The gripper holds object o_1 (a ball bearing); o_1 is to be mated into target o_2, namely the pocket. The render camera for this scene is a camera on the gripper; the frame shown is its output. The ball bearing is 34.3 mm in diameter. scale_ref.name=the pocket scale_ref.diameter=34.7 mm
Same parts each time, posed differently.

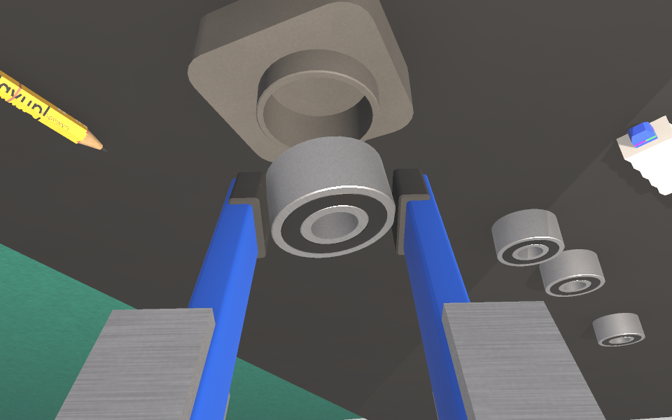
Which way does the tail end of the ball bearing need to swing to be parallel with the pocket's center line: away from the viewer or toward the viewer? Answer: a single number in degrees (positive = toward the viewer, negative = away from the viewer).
-3
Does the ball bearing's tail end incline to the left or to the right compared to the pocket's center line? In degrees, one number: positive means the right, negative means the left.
9
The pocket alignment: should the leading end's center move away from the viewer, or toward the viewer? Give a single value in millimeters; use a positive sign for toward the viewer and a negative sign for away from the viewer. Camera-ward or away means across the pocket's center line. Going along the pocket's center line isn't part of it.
-1.9
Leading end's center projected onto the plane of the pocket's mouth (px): [324, 114]

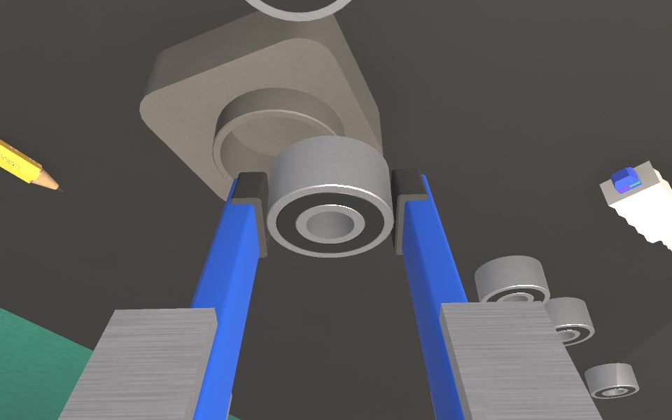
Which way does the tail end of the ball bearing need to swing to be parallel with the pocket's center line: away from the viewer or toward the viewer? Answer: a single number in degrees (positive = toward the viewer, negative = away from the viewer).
0
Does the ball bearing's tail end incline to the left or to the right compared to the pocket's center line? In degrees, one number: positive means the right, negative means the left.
0
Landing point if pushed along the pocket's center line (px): [329, 159]

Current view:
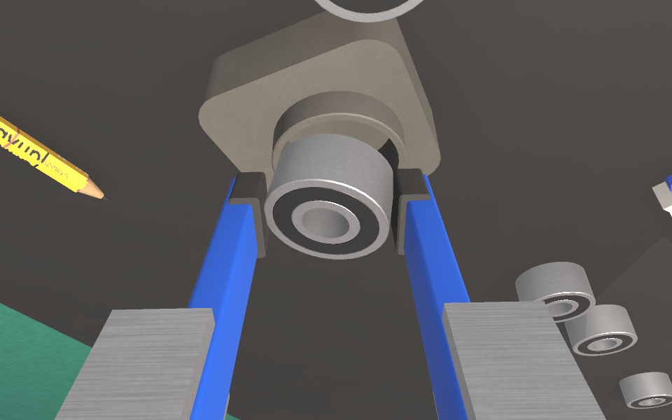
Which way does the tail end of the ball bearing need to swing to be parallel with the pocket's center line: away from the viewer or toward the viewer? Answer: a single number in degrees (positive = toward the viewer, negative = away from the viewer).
-2
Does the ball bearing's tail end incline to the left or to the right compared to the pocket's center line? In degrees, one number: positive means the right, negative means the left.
-10
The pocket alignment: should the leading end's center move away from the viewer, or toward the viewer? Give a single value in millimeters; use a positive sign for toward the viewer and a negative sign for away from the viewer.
1.8
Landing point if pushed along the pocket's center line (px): [335, 169]

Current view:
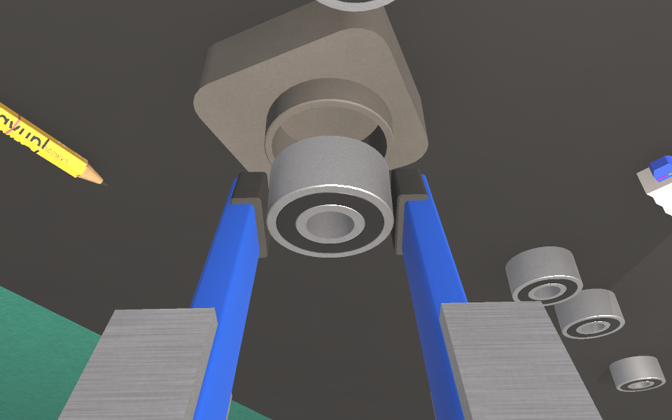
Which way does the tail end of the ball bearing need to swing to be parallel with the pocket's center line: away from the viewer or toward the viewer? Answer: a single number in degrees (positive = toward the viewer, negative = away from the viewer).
0
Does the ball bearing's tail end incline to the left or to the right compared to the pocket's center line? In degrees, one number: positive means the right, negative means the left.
0
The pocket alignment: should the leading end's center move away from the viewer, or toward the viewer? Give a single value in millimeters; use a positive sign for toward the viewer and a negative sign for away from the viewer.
0.0
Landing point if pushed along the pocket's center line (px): [329, 149]
